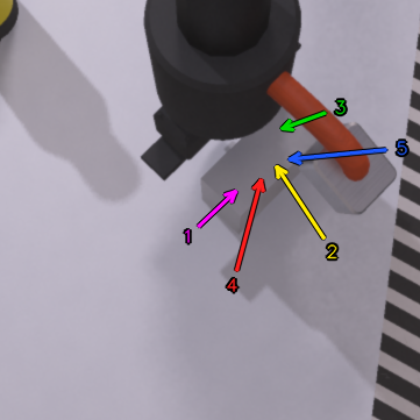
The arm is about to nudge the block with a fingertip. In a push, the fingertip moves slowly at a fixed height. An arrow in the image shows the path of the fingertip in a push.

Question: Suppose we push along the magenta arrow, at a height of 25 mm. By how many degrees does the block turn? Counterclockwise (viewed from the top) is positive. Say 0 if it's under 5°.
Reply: 0
